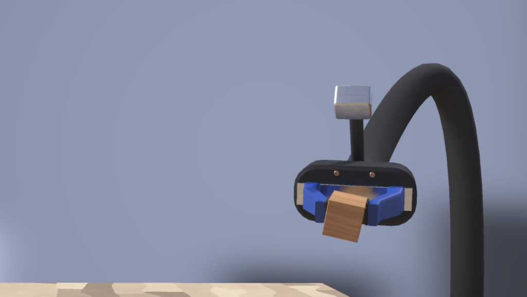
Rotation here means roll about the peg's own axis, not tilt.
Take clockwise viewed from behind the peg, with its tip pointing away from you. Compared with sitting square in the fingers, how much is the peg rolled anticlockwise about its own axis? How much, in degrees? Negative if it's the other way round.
9.7

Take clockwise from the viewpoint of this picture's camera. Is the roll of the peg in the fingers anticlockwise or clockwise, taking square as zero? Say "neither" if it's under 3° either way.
Clockwise

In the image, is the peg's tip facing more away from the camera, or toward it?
Toward

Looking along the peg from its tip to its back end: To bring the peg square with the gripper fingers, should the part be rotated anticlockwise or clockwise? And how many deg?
9.7° anticlockwise
